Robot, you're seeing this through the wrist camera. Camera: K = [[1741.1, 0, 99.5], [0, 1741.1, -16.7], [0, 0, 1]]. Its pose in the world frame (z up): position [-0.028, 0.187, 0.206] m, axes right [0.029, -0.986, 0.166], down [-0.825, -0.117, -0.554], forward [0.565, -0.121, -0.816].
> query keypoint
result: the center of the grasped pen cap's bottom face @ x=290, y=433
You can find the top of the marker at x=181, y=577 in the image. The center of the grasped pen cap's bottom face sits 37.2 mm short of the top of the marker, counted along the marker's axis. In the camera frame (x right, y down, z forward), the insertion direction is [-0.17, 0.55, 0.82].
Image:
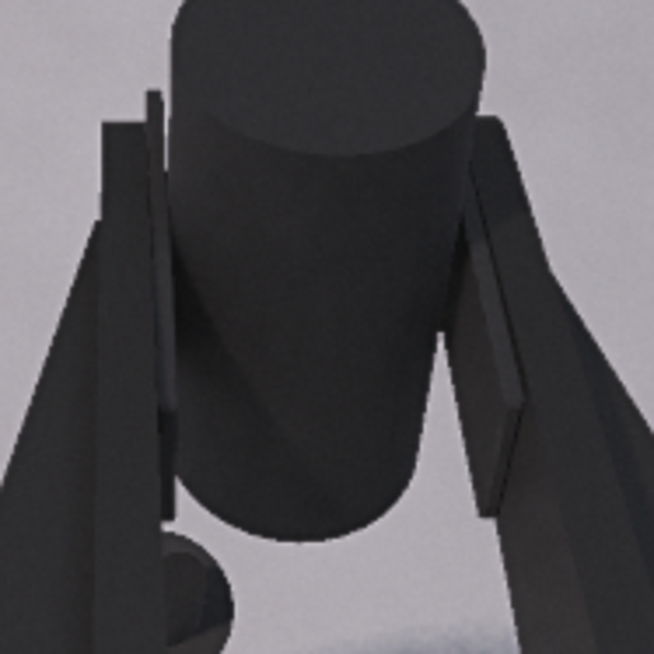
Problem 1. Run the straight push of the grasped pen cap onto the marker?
Not yet. Swing the grasped pen cap's upper end 9.9° right and 16.3° down in the image, pivoting on its bottom. Then slide it straight on.
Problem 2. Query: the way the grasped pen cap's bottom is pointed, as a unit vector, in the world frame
[-0.28, -0.18, -0.94]
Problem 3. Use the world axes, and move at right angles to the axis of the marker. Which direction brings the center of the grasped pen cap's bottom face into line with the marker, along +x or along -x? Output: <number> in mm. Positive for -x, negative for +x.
0.0
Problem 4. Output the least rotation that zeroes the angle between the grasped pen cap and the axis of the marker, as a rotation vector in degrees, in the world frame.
[10, -16, 0]
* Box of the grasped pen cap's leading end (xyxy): [163, 333, 418, 545]
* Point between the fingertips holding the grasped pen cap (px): x=292, y=146
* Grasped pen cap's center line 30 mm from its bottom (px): x=319, y=126
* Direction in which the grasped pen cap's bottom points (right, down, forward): [0.01, 0.77, 0.64]
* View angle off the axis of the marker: 19.5°
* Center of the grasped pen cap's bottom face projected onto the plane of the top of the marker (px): x=182, y=578
